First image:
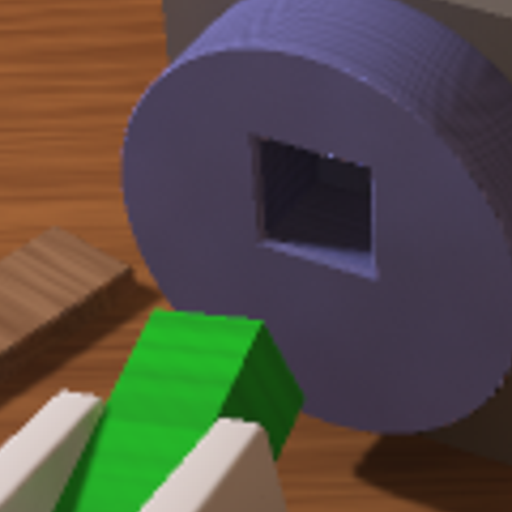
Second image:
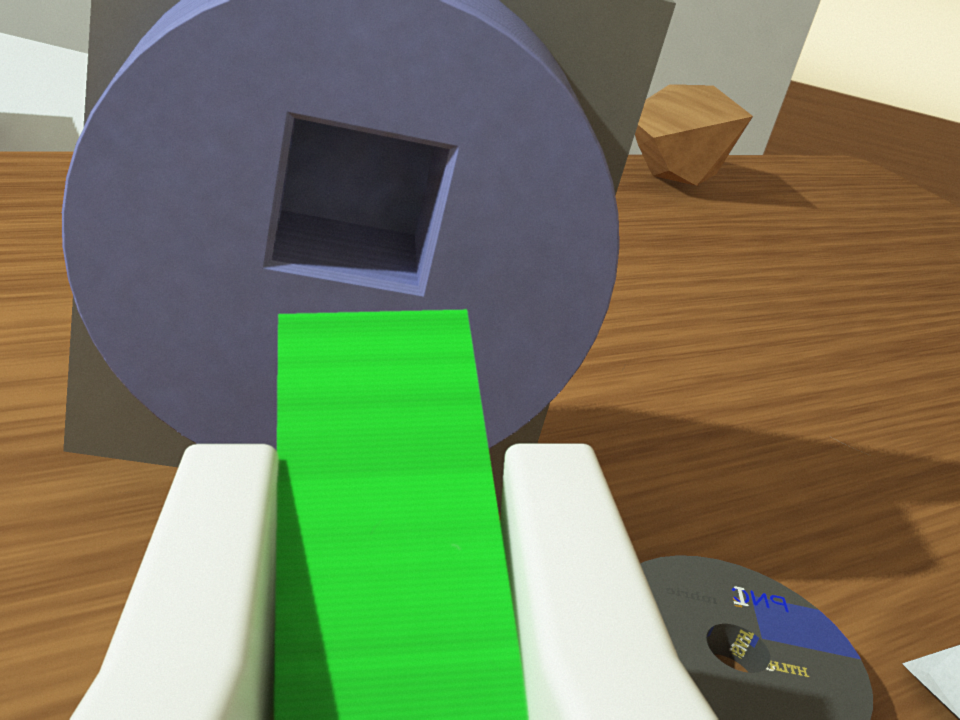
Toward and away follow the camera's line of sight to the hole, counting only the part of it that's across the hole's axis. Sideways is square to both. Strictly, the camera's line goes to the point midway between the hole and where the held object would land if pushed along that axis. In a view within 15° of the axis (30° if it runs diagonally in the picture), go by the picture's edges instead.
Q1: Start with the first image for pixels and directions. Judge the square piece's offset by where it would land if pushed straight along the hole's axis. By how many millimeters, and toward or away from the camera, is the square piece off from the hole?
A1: 2.9 mm away from the camera.

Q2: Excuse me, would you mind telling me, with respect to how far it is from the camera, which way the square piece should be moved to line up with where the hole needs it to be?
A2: Nearer the camera

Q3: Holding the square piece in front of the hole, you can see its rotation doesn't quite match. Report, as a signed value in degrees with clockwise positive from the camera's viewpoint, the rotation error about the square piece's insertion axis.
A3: -10.4 degrees

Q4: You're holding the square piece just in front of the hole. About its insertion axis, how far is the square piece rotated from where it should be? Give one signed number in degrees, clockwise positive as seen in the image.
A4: -10.4°

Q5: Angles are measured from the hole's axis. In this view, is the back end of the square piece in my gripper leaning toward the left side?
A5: No

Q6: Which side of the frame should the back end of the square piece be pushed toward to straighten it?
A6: Left

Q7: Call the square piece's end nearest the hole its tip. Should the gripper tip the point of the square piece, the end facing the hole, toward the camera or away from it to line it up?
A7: Away from it

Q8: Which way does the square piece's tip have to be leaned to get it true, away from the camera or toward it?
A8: Away

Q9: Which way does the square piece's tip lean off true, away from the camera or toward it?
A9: Toward

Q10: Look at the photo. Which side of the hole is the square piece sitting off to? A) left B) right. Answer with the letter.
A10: B

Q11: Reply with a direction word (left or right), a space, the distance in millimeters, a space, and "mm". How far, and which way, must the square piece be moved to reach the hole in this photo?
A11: left 5.9 mm
